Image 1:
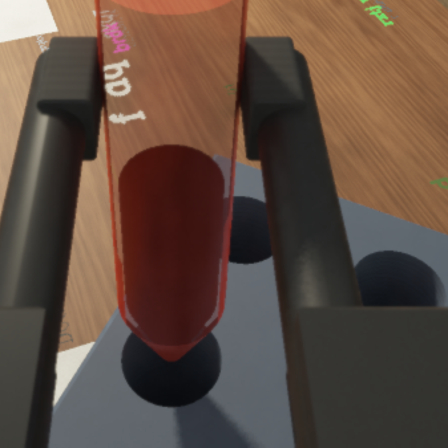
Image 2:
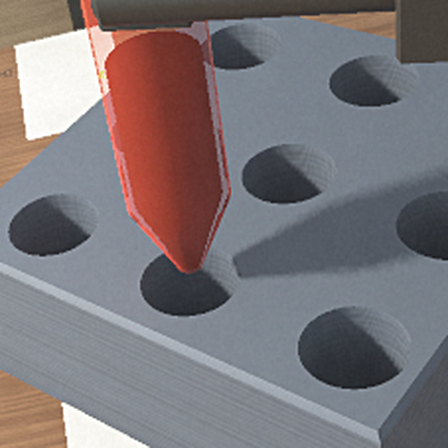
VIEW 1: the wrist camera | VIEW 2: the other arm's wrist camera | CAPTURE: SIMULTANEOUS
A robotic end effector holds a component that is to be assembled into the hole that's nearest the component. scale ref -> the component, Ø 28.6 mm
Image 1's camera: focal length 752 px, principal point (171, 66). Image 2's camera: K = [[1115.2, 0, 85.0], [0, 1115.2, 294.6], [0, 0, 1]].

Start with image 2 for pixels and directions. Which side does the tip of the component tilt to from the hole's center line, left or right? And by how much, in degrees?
0°
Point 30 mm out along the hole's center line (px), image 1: (171, 298)
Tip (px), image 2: (190, 264)
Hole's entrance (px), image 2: (189, 279)
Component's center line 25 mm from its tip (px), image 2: (178, 198)
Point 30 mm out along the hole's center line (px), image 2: (175, 202)
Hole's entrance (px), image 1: (171, 358)
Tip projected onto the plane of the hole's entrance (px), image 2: (193, 279)
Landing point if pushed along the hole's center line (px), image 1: (171, 361)
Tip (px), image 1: (171, 349)
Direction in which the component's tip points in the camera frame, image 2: [0.19, 0.70, 0.69]
